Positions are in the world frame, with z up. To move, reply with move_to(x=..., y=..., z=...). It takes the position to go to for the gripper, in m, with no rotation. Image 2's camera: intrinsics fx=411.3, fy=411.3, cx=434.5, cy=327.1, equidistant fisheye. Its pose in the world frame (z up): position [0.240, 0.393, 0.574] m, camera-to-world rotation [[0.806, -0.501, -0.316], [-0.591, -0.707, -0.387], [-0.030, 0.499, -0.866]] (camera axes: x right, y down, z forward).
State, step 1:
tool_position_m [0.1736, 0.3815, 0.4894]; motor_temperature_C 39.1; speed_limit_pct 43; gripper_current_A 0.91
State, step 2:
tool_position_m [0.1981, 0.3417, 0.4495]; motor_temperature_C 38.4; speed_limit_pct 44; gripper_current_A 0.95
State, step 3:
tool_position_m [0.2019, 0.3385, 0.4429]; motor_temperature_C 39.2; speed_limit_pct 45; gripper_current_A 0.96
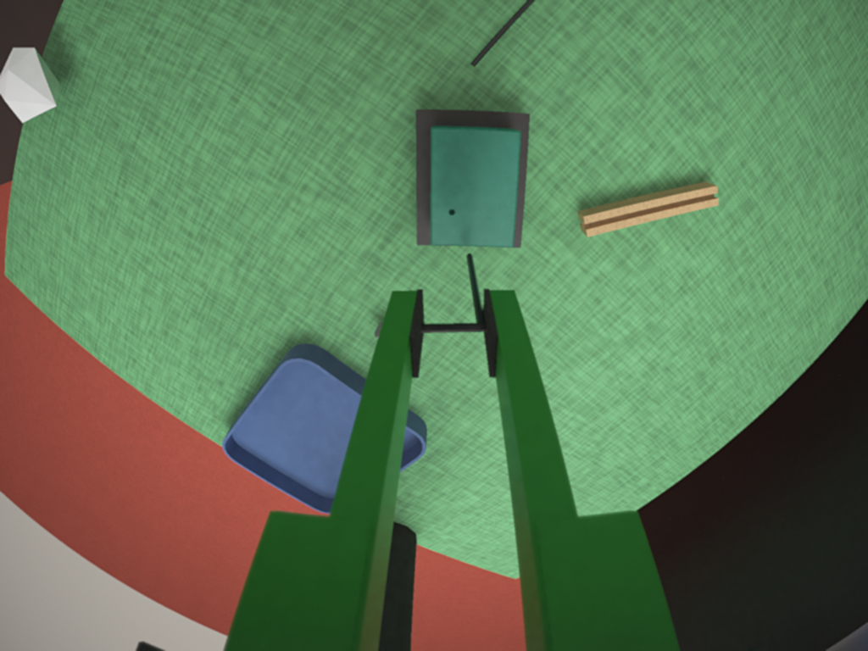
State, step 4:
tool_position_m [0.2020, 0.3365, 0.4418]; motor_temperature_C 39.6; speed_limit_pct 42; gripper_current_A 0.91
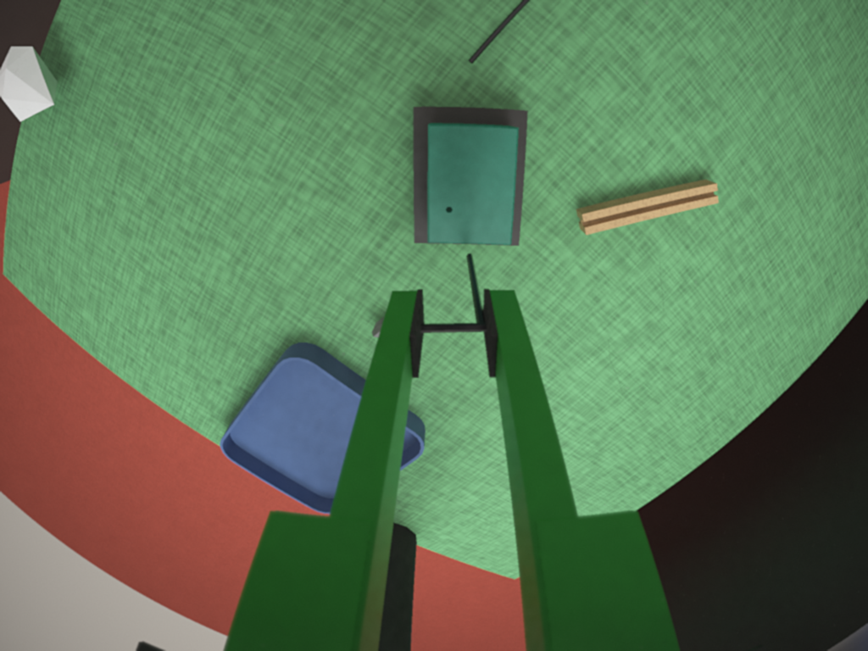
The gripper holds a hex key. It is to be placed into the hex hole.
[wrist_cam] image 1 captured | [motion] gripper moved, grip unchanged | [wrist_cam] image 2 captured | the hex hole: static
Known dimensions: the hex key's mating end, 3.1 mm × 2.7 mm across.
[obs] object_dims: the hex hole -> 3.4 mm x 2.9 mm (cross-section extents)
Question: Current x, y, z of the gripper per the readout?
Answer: [0.2020, 0.3365, 0.4418]
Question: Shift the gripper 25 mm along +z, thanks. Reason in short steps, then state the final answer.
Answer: Now at [0.2020, 0.3365, 0.4418]
Move by [0.0000, 0.0000, 0.0250]
x: 0.2020 + 0.0000 = 0.2020
y: 0.3365 + 0.0000 = 0.3365
z: 0.4418 + 0.0250 = 0.4668
Answer: move_to(x=0.2020, y=0.3365, z=0.4668)
